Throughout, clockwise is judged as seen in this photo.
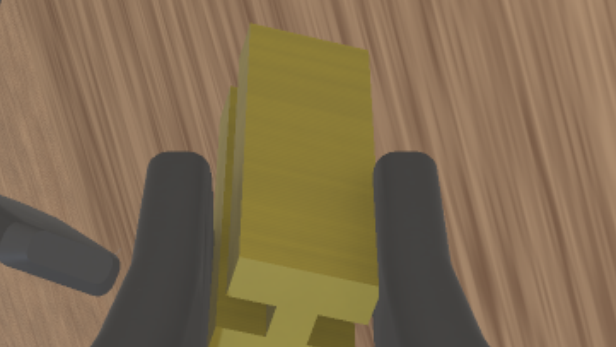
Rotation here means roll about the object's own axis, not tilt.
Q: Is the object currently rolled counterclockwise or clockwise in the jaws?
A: Clockwise
